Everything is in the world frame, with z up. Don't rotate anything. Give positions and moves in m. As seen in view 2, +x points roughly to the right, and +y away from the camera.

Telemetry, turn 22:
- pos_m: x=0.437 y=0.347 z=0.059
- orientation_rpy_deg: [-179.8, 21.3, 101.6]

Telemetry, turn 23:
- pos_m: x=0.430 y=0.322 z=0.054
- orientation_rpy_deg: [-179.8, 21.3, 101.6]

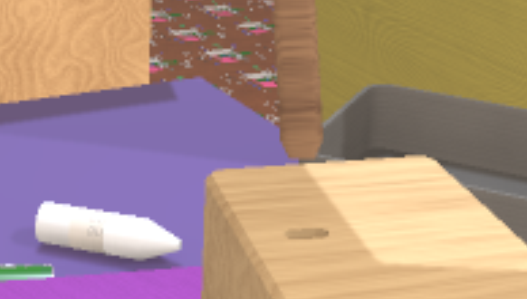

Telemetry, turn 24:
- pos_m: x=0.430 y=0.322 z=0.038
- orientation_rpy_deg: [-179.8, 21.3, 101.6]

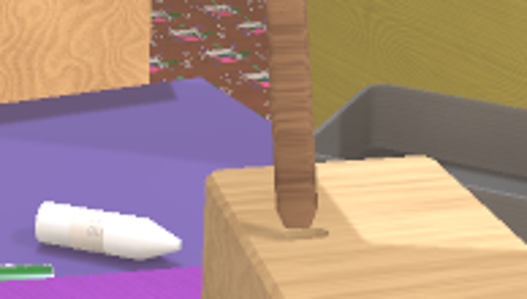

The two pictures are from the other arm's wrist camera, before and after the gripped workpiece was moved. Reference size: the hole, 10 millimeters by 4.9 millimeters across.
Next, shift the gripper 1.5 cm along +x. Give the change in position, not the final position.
x=0.015 y=0.000 z=0.000

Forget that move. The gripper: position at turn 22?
x=0.437 y=0.347 z=0.059
